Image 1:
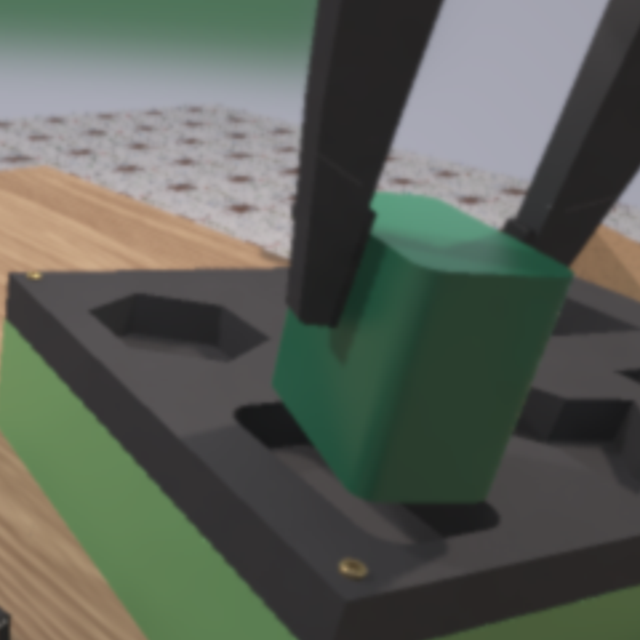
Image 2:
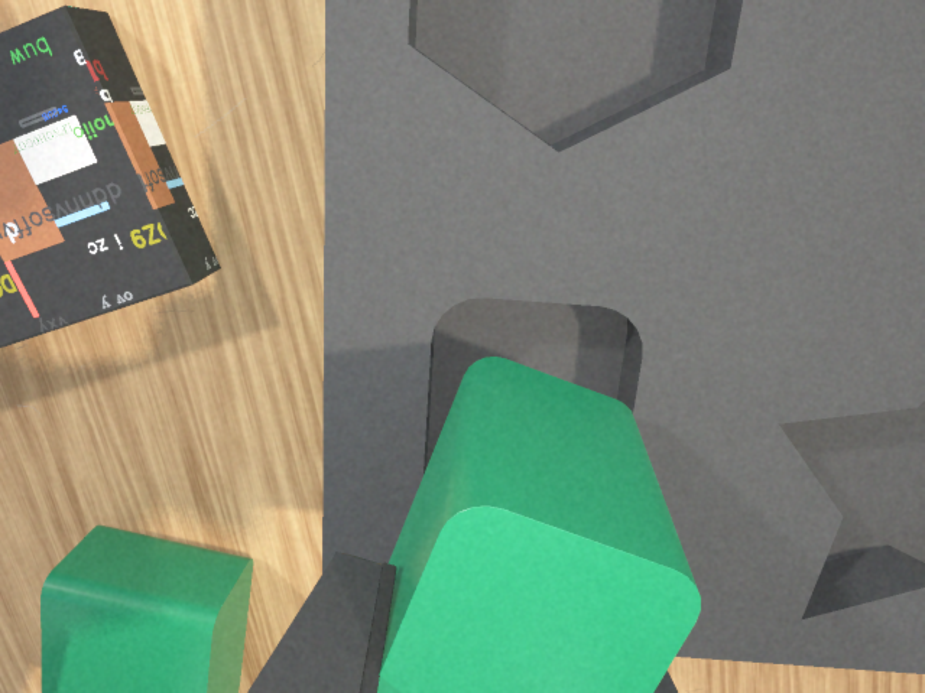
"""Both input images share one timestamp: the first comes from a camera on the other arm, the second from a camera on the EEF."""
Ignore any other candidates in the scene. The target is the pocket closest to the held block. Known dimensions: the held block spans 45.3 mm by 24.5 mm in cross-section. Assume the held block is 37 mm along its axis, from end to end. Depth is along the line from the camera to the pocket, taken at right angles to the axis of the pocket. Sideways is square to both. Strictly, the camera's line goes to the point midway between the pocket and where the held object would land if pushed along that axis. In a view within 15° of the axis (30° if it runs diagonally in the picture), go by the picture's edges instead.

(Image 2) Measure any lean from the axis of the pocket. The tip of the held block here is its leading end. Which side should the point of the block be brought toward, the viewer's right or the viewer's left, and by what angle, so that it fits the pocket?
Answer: The viewer's left, 2°

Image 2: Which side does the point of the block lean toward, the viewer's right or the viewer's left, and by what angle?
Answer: The viewer's right, 2°

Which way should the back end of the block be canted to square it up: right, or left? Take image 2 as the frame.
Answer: It should be canted right.

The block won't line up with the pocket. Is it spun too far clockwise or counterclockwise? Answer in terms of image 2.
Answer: It's spun 16° too far clockwise.

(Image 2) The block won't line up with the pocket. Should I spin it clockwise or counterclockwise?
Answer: Spin it 16° counterclockwise.

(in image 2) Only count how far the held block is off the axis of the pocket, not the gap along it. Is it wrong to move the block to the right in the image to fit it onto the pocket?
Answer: No

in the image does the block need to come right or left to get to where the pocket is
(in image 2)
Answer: right

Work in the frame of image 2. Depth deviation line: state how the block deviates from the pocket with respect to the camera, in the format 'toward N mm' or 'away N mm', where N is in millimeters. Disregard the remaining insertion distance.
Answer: away 3 mm

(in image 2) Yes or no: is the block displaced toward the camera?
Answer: No
